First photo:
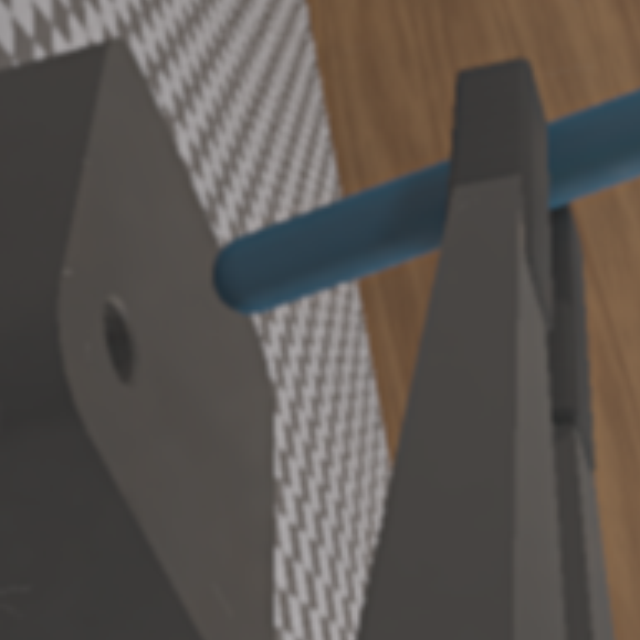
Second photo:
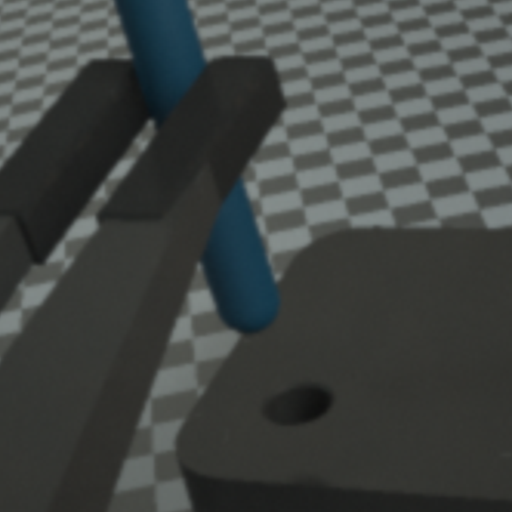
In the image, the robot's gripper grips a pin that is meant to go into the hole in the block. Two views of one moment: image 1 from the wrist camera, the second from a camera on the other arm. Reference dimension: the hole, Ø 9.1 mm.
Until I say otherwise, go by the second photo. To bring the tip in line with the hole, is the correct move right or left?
Right
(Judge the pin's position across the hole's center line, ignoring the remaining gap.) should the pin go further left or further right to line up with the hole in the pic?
further right
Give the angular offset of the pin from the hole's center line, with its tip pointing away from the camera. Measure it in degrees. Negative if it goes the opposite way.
-3
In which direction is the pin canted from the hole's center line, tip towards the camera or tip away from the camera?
Towards
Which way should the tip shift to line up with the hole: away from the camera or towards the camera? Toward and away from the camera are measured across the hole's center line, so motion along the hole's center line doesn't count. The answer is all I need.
Towards
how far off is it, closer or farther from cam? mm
farther, 1.8 mm
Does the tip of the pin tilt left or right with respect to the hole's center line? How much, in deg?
5 degrees right
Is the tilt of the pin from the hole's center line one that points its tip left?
No
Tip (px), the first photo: (215, 287)
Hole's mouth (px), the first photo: (121, 341)
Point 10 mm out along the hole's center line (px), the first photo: (212, 316)
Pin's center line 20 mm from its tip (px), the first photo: (393, 222)
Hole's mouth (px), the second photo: (297, 403)
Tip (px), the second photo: (256, 328)
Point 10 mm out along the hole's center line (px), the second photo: (283, 340)
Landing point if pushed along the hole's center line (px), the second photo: (273, 400)
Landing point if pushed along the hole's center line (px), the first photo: (109, 316)
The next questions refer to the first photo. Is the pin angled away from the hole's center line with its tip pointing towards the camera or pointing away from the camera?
Away
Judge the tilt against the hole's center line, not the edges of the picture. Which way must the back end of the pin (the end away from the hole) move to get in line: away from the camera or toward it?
Away from the camera
